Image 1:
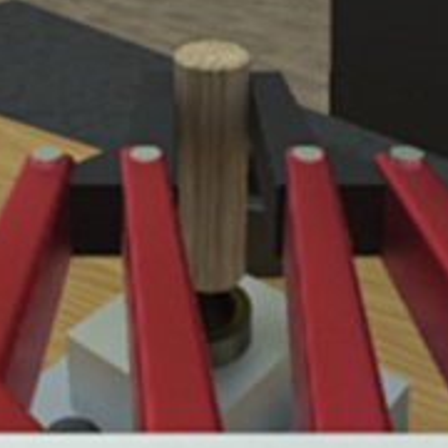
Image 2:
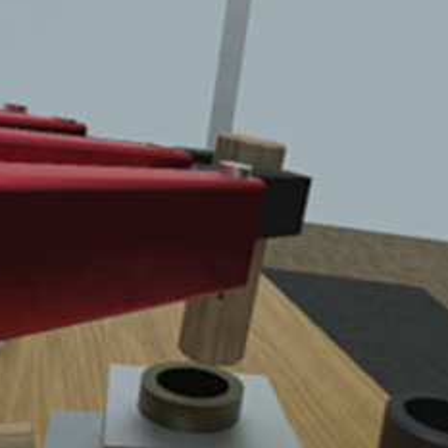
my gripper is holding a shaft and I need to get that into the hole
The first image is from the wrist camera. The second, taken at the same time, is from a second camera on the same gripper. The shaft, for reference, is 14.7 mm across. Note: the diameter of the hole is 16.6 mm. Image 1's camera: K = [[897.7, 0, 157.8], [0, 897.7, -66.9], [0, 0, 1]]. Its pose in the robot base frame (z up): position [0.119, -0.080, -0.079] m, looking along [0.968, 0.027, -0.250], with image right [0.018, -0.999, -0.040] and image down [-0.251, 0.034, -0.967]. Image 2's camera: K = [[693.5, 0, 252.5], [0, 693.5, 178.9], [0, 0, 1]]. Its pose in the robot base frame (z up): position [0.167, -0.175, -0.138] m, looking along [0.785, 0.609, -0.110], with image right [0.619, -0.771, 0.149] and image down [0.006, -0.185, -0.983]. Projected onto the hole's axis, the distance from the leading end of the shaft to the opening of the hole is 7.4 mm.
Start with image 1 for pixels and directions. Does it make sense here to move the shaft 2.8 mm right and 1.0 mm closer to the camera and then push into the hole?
No. That move goes the wrong way. Tilt the shaft's back end 2° left, pivoting on its tip. Move the shaft 2.8 mm left and 1.0 mm closer to the camera. Then guide it straight in.
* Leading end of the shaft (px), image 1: (208, 272)
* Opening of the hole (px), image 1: (196, 306)
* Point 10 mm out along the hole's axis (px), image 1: (195, 264)
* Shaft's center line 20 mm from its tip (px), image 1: (210, 183)
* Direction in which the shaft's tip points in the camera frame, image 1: [0.00, 0.97, 0.22]
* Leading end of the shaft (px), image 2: (209, 353)
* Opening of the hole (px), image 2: (193, 382)
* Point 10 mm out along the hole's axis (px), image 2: (199, 338)
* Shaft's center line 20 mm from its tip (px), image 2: (227, 265)
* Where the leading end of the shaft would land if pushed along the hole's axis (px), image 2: (205, 385)
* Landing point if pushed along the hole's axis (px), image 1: (209, 303)
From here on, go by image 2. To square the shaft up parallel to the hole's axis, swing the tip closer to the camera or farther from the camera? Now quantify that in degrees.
0°
